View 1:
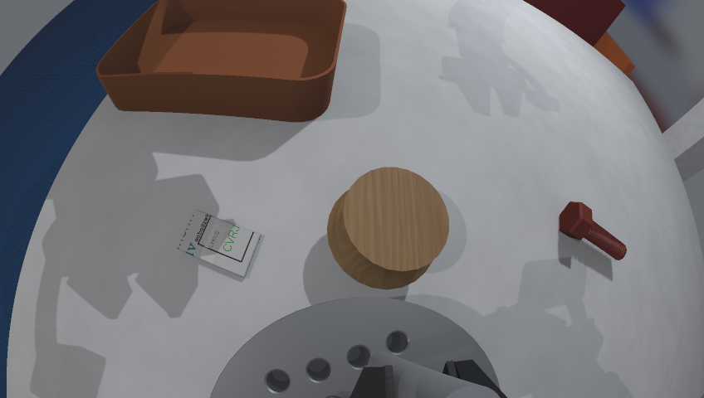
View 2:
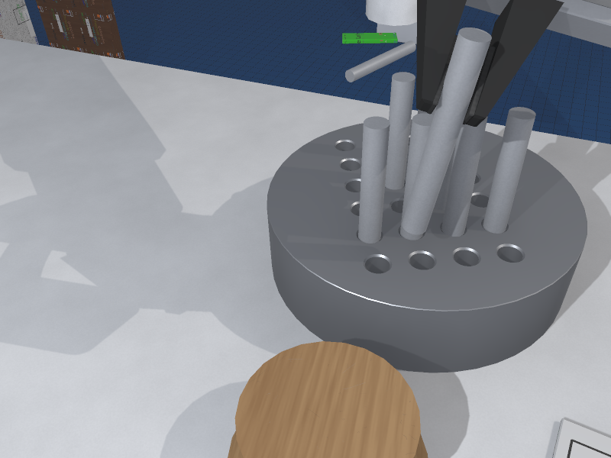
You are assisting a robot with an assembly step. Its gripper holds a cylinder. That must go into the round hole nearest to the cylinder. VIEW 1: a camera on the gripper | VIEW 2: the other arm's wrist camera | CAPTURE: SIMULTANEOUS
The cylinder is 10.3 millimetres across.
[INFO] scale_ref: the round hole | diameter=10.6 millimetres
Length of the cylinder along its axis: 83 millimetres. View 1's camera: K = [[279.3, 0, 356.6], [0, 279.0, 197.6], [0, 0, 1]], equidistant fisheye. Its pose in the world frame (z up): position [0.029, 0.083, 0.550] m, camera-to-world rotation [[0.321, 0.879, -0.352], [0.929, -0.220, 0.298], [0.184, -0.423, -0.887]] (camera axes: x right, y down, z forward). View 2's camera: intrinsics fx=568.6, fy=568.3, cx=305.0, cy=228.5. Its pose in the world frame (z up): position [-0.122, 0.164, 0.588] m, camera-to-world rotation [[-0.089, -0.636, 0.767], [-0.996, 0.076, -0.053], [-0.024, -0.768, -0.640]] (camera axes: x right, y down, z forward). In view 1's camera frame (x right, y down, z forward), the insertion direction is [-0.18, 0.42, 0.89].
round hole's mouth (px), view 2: (422, 260)
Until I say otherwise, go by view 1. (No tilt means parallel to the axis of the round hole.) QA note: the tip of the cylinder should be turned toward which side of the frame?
Left
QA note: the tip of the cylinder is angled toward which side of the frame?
Right
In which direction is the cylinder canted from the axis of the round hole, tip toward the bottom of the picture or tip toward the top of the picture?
down
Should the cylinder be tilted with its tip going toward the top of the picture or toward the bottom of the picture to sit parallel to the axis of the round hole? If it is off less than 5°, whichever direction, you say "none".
none
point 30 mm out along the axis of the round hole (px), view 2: (430, 204)
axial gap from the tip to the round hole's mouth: 17.6 mm
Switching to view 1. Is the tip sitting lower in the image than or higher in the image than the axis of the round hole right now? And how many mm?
lower, 0.7 mm
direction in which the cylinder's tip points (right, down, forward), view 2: [-0.10, 0.72, 0.69]
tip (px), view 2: (414, 226)
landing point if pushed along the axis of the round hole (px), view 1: (370, 358)
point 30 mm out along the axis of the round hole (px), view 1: (376, 366)
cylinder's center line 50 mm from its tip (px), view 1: (409, 383)
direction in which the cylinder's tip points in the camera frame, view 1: [-0.05, 0.46, 0.88]
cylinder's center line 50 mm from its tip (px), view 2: (446, 124)
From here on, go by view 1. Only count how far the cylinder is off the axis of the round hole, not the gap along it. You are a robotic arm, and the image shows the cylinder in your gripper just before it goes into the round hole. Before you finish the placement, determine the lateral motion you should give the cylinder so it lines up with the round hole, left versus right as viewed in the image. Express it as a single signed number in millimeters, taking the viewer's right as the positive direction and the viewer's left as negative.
-5.2 mm
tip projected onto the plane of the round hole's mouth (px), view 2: (410, 257)
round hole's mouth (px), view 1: (359, 357)
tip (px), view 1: (380, 363)
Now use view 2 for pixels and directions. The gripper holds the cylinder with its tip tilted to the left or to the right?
The tip is tilted to the left.
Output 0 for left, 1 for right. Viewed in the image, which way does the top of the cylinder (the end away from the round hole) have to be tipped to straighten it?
0
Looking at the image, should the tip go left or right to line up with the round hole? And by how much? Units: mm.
right, 5.2 mm
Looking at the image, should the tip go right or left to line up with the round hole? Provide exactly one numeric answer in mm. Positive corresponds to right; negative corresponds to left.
+5.2
